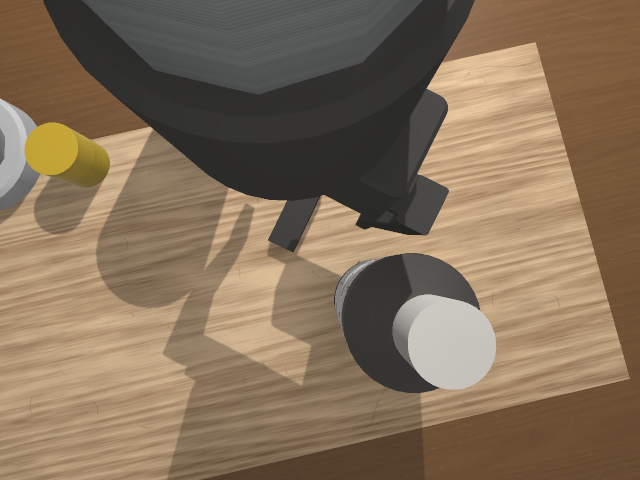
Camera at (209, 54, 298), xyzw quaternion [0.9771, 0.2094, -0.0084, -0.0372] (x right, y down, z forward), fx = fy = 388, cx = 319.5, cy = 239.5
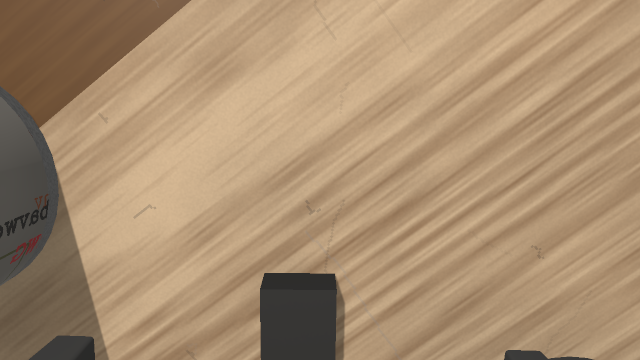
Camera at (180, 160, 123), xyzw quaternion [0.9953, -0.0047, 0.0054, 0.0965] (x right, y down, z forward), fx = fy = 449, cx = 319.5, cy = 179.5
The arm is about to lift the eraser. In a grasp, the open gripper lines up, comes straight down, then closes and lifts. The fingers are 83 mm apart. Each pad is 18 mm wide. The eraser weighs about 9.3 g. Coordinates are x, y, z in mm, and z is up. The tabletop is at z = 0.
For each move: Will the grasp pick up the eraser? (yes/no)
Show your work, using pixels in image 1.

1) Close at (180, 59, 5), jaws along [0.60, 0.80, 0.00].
Open fingertips: (240, 273) and (336, 220)
Their height above the table: 5 mm
Way in: clear.
The fingers overlap it by 7 mm from their tips.
They meet a corner or a slope.
That's too steep for friction to hold.
Answer: no
